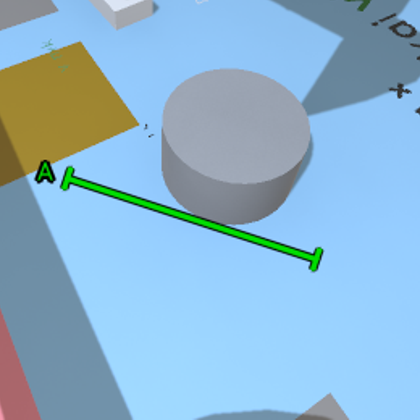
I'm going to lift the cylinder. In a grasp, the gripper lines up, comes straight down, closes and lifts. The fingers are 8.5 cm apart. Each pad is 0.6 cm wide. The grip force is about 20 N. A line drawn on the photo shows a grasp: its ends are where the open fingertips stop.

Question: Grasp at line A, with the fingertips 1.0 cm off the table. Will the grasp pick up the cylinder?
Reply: No.
